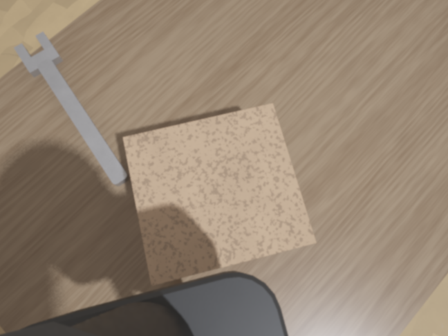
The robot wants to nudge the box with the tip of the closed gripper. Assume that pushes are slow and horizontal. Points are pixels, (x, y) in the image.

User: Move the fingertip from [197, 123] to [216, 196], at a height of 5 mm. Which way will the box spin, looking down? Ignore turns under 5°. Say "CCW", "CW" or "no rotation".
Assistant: no rotation
